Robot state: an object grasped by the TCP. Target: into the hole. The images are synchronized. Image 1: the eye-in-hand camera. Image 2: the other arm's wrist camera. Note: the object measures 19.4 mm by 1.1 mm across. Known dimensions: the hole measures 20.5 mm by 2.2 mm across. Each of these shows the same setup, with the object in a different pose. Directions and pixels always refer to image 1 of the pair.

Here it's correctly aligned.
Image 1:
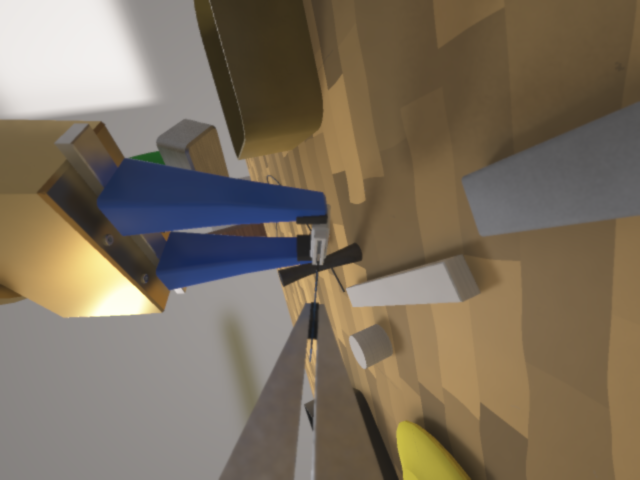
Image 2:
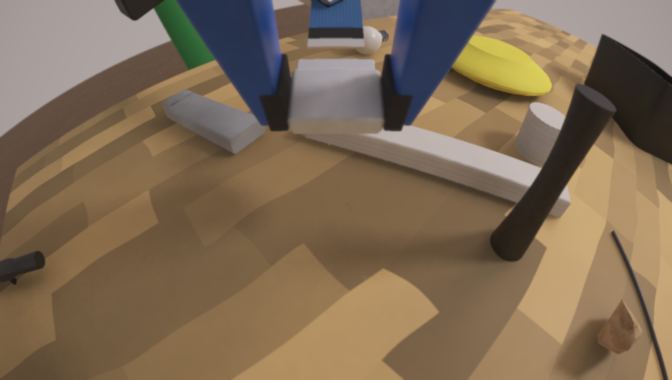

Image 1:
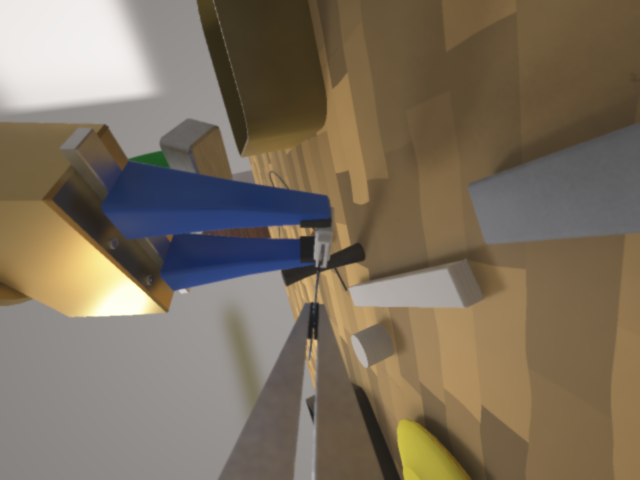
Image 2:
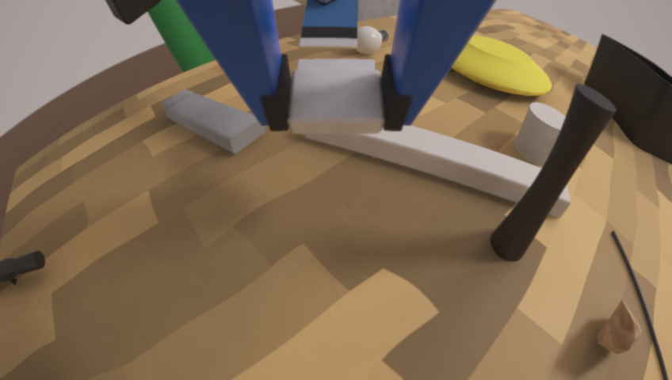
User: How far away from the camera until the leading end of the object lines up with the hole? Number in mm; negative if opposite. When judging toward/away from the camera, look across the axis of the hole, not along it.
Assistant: 2.6
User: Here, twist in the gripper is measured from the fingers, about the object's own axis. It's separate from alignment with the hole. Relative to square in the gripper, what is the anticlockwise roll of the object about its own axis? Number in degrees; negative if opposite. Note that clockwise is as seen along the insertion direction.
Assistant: -1
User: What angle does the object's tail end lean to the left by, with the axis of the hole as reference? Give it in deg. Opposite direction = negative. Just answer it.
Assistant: 1
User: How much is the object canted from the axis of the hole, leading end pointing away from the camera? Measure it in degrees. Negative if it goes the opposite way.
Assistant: -2
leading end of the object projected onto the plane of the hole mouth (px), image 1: [320, 252]
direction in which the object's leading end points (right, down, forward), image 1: [0.09, -0.82, 0.57]

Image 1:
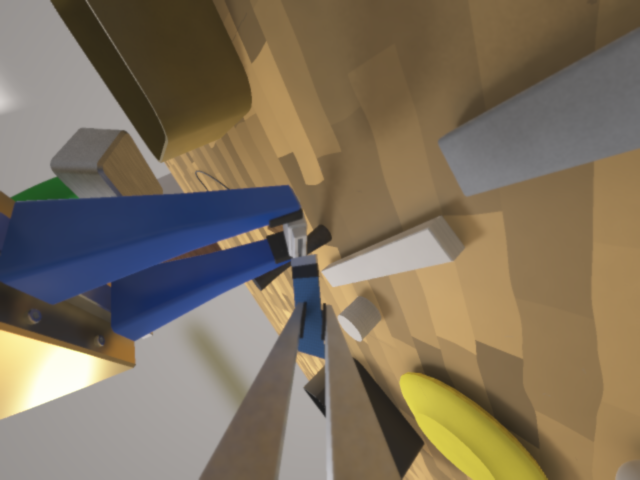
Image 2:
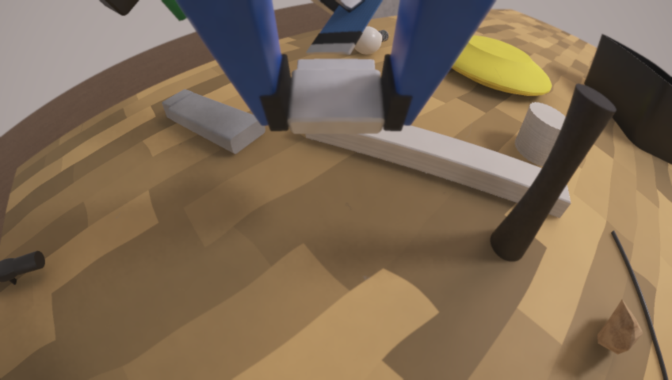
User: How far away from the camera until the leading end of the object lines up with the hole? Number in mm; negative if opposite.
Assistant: 3.1
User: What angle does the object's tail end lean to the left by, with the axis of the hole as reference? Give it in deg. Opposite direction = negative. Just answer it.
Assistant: 11
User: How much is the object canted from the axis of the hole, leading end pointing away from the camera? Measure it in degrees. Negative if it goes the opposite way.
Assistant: -25
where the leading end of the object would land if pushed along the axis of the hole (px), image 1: [300, 247]
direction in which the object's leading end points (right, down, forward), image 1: [-0.09, -0.99, 0.13]
